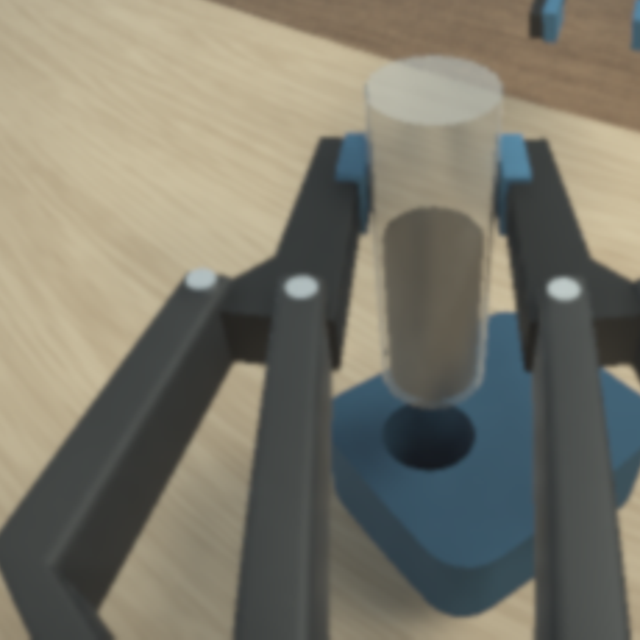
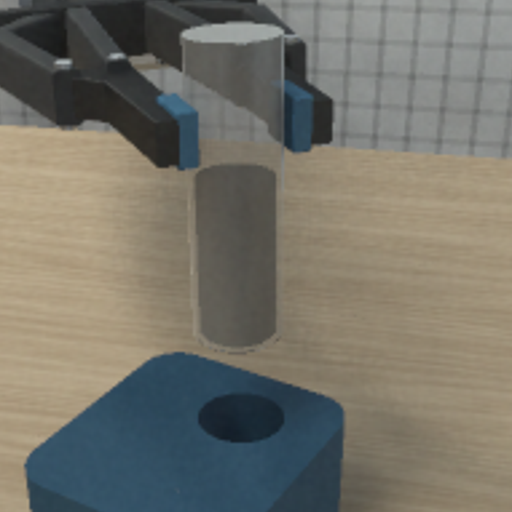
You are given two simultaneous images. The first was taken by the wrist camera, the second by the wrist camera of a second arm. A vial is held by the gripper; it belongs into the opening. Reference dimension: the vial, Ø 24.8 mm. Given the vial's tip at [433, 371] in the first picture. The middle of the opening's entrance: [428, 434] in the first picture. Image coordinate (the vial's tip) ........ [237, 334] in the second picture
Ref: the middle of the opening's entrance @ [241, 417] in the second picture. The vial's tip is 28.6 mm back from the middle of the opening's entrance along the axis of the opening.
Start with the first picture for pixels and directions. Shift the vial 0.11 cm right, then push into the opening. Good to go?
No. That move goes the wrong way. Swing the vial's back end 3 deg away from the camera, pivoting on its lower end. Shift the vial 0.11 cm left. Then push it straight in.
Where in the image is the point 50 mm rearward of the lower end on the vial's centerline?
[433, 224]
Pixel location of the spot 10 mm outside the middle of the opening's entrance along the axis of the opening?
[428, 413]
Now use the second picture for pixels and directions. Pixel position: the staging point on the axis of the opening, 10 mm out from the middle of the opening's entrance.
[241, 388]
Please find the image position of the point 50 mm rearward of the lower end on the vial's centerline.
[234, 161]
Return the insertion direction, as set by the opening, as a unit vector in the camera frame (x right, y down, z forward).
[0.02, 0.87, 0.50]
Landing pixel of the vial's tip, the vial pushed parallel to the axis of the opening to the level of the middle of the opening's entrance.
[237, 418]
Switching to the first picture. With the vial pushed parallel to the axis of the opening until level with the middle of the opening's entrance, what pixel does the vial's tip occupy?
[432, 434]
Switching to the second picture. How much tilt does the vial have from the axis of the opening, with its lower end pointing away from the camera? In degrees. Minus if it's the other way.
-3
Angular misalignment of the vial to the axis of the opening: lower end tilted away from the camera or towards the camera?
Towards
